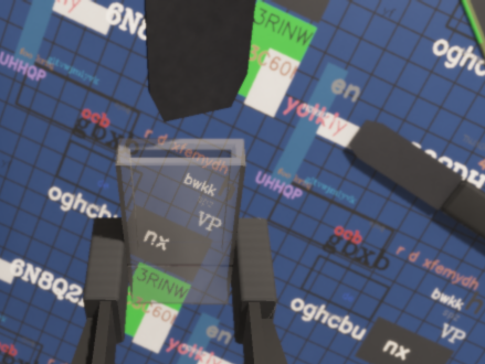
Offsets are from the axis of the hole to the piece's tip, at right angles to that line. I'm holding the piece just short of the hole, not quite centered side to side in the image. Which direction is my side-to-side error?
Rightward.

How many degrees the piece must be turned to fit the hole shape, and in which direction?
19° clockwise

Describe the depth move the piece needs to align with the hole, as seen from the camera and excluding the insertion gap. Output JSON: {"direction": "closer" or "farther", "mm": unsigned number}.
{"direction": "closer", "mm": 3.6}
